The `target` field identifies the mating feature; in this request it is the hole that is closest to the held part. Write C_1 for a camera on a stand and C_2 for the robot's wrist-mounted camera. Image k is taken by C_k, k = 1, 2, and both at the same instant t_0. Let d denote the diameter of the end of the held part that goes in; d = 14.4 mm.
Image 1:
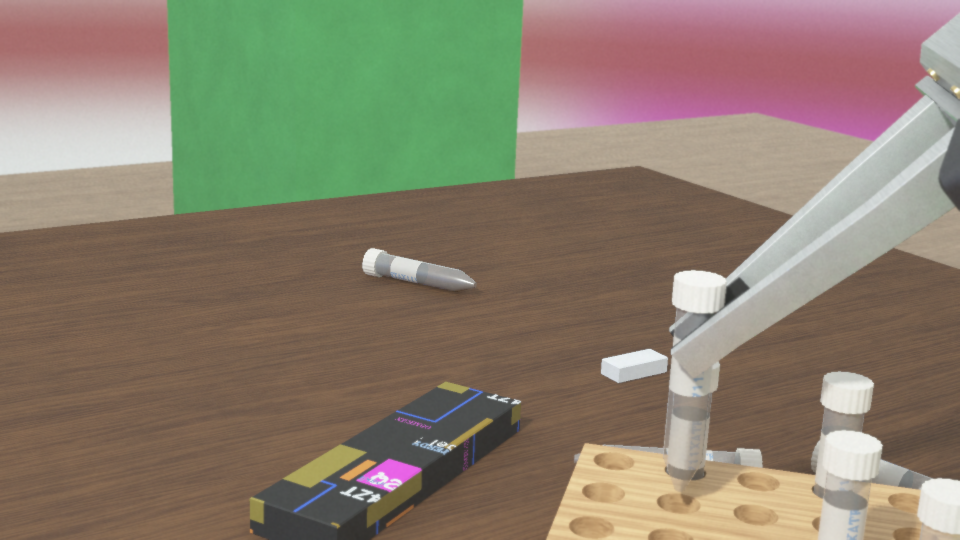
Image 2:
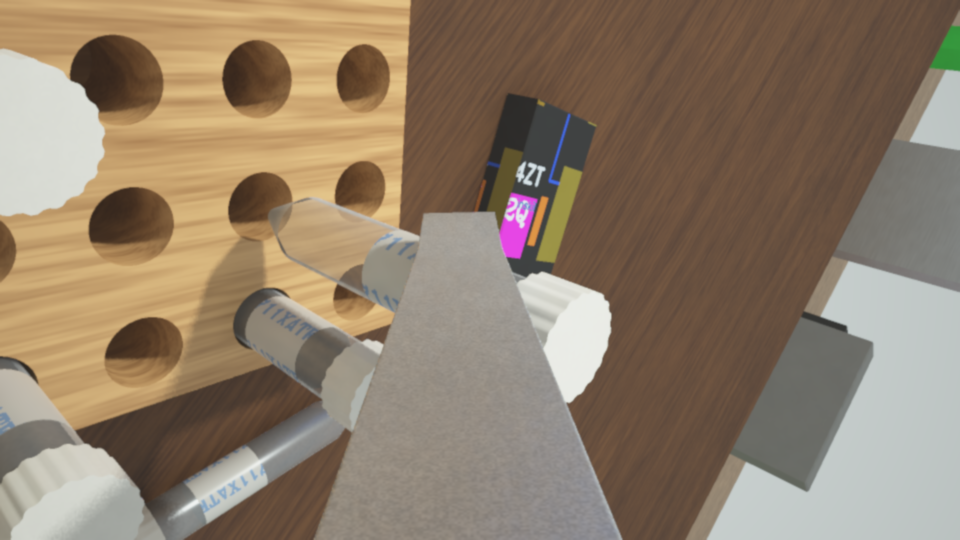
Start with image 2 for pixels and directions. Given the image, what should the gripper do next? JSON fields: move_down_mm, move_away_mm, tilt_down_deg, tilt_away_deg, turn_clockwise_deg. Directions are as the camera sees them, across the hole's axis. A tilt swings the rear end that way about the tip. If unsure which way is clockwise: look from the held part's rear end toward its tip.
{"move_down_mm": -0.4, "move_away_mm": -0.5, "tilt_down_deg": 1, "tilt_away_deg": 1, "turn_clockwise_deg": 0}
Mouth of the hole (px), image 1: (678, 503)
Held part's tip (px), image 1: (679, 489)
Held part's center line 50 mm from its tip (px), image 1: (691, 363)
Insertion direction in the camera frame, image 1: [-0.04, 0.95, 0.29]
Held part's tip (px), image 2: (275, 215)
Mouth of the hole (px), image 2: (261, 207)
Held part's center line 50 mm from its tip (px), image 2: (428, 283)
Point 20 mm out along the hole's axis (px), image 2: (312, 231)
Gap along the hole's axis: 5.3 mm
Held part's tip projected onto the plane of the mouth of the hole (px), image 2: (262, 209)
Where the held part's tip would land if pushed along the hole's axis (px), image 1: (678, 502)

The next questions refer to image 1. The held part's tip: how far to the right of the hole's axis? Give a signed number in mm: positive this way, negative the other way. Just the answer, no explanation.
-0.2
